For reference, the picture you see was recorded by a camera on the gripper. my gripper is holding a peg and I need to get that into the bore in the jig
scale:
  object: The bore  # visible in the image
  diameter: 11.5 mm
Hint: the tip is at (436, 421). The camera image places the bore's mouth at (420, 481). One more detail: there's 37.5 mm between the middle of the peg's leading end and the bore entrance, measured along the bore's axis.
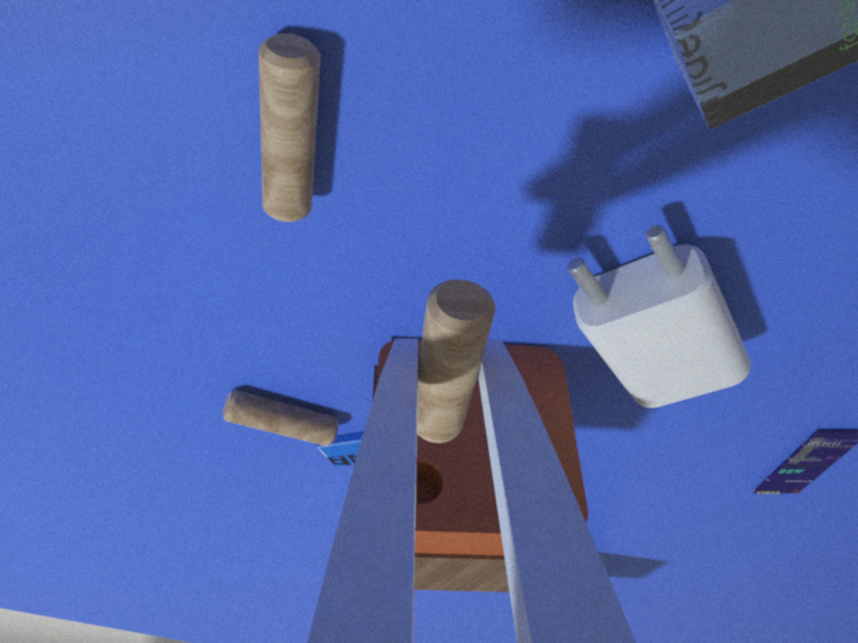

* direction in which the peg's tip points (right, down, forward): [-0.09, 0.62, 0.78]
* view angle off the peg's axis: 30 degrees
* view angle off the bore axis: 24 degrees
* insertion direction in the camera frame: [-0.09, 0.62, 0.78]
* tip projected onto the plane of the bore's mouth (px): (420, 495)
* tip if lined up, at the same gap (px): (435, 406)

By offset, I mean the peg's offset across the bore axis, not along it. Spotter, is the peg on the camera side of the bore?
Yes
